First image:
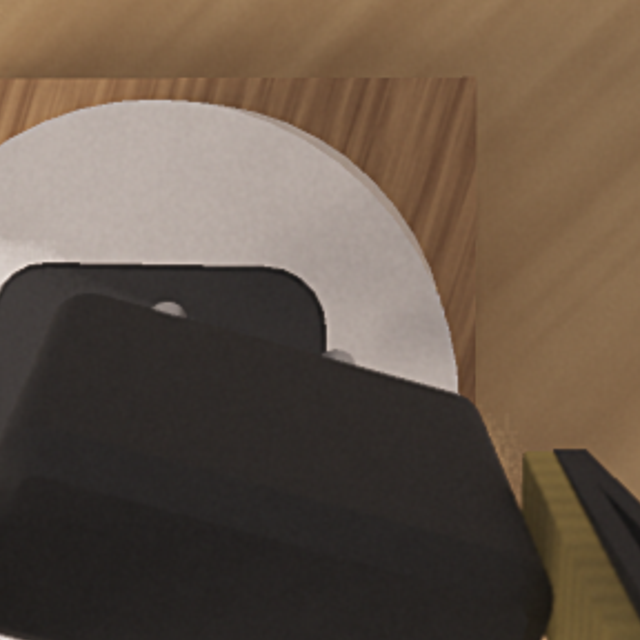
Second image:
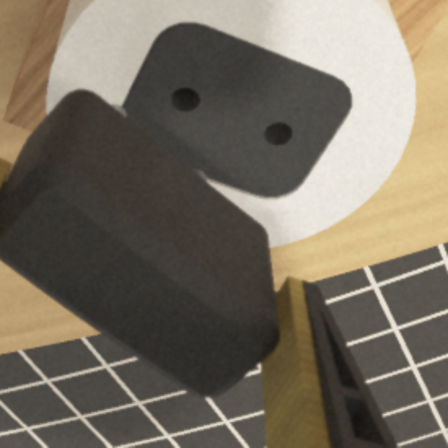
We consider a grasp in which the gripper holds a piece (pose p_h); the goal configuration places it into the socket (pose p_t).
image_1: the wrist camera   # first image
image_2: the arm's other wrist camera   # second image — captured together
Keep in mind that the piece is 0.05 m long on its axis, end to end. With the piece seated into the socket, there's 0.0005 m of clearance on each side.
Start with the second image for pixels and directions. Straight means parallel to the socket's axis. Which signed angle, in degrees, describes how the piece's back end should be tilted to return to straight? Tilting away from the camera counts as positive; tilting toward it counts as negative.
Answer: +14°
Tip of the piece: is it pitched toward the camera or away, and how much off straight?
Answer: Away, 14°
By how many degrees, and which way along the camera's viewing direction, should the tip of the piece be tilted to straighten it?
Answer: 14° toward the camera
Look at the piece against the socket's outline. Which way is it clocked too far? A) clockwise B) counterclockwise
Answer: A
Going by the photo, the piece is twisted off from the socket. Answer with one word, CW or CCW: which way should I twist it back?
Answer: CCW
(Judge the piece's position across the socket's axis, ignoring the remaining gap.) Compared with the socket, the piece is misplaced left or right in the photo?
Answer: Left
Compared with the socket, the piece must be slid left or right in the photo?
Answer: Right
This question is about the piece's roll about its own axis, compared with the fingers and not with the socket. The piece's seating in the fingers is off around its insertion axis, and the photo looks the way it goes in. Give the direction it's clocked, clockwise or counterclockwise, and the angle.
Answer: clockwise, 17°
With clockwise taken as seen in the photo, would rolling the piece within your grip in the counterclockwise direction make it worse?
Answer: No
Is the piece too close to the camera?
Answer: No.
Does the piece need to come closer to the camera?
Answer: Yes.
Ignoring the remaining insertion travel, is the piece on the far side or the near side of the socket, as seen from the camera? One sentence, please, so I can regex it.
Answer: It is on the far side.
